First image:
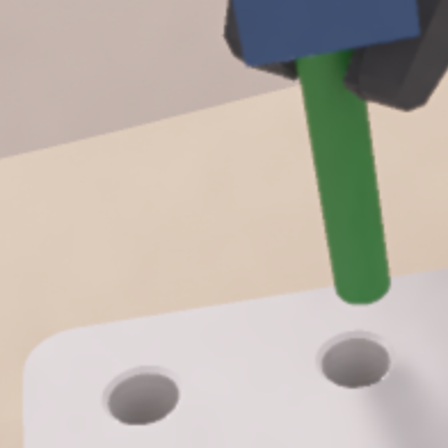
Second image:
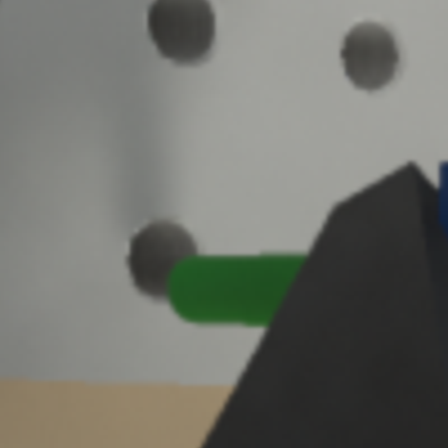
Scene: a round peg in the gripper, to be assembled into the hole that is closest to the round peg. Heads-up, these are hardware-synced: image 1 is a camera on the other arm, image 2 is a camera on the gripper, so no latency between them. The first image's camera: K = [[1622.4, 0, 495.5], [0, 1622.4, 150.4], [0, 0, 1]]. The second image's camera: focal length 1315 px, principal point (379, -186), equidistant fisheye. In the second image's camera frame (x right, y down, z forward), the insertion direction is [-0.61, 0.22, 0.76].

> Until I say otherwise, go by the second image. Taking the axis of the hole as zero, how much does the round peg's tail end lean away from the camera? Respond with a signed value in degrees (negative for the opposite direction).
3

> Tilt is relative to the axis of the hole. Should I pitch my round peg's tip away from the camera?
Yes.

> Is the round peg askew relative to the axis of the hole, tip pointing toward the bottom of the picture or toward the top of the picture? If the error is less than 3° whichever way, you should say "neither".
Down

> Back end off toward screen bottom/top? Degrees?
Toward screen top, 5°

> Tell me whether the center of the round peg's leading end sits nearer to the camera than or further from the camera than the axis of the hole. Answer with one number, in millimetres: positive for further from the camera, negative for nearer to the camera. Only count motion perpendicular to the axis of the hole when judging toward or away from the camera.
-1

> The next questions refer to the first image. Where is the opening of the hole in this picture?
(355, 359)

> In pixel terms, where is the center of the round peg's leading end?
(363, 287)

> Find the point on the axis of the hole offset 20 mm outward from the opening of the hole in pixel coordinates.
(343, 202)

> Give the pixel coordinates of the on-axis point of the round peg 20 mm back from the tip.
(340, 135)

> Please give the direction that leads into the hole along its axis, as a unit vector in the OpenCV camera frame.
[0.00, 0.78, 0.62]

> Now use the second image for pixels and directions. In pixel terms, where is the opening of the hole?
(166, 259)

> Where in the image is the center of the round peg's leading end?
(192, 289)

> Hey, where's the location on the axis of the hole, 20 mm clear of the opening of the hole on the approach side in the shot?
(300, 276)

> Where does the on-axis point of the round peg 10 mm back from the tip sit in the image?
(268, 290)

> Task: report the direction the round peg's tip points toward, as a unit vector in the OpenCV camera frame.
[-0.66, 0.28, 0.70]

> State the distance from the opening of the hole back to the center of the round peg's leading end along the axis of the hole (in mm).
7 mm

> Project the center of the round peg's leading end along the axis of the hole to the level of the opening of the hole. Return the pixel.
(149, 282)

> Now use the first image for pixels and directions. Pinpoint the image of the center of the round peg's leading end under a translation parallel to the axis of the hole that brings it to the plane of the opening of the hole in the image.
(367, 341)

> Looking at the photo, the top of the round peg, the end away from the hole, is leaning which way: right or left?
left

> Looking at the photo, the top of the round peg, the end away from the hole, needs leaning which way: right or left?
right
